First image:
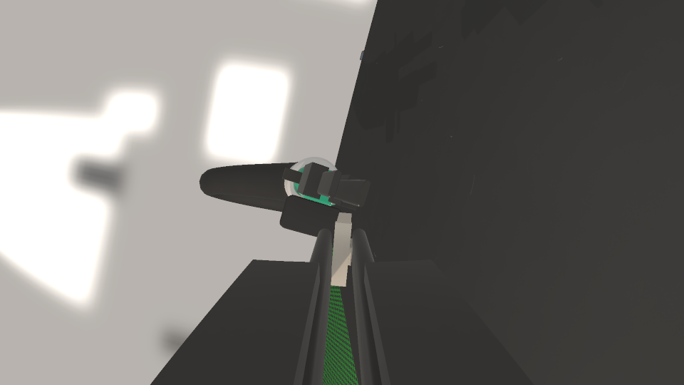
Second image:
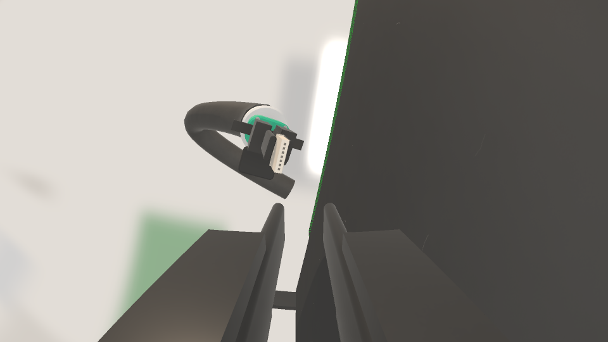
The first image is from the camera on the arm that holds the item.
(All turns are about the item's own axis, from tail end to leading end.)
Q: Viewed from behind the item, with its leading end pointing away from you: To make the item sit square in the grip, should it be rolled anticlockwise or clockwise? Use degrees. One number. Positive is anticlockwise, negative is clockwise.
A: +5
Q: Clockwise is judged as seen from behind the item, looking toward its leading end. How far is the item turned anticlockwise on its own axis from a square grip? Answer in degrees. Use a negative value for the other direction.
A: -5
